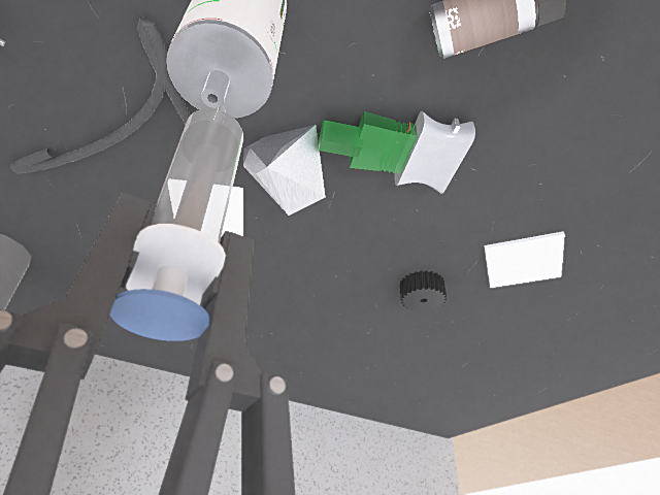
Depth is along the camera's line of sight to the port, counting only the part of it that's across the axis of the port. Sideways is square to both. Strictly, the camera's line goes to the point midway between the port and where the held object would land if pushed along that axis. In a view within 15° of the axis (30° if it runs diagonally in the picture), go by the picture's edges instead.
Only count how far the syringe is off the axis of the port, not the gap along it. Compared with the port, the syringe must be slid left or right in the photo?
Left

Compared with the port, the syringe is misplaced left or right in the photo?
Right

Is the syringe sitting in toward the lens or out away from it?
out

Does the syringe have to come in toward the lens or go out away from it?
in

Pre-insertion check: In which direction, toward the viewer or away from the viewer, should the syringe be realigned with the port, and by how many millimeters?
Toward the viewer, 1.1 mm
